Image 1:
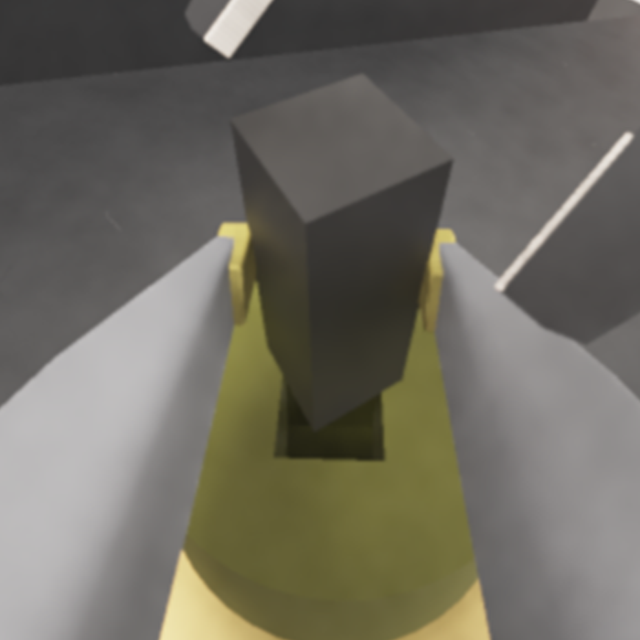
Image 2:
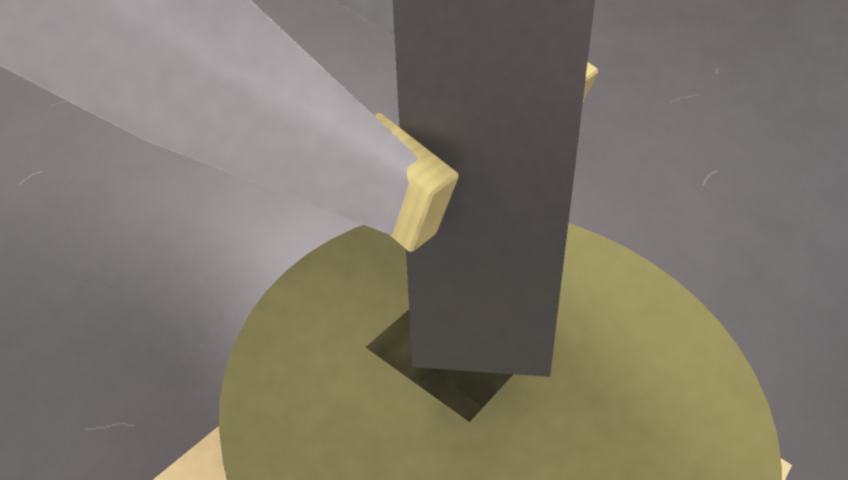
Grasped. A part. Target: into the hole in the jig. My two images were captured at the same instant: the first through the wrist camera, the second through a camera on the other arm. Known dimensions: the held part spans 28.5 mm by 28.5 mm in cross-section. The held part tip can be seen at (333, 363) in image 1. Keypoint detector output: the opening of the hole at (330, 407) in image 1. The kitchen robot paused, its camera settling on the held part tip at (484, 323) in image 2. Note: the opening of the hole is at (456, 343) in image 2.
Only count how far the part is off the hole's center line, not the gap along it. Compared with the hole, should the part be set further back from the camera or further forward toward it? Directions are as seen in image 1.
Further forward
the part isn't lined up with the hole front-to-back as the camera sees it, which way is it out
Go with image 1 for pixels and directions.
back, away from the camera
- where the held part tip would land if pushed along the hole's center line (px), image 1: (332, 387)
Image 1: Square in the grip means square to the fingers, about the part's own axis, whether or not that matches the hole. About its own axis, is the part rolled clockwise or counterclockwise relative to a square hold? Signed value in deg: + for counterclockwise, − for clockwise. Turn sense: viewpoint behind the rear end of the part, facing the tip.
32
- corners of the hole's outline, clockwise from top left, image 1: (283, 361), (380, 364), (385, 461), (273, 457)
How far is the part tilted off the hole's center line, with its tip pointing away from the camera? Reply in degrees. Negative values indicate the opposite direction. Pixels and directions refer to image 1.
8
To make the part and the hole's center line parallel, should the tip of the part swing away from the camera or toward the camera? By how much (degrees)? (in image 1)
8° toward
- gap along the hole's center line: 13.1 mm
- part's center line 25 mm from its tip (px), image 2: (487, 234)
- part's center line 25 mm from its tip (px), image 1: (334, 318)
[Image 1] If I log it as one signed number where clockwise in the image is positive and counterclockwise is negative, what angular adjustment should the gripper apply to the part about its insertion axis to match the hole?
32°
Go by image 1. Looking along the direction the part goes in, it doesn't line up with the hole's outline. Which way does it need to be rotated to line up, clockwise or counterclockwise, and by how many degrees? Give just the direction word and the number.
clockwise 32
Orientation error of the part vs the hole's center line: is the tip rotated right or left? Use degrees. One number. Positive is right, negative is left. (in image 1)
0
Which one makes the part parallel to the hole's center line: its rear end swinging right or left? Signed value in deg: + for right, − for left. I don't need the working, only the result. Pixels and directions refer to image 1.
0
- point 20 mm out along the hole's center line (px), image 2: (465, 286)
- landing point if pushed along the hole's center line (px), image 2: (477, 359)
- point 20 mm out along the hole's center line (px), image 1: (331, 369)
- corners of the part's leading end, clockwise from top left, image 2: (427, 277), (548, 284), (550, 377), (412, 366)
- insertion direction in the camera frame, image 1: [-0.01, 0.77, 0.64]
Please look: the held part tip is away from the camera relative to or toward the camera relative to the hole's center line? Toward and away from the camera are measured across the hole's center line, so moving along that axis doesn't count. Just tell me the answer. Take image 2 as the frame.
toward
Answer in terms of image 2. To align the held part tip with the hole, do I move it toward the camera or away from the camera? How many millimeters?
3.4 mm away
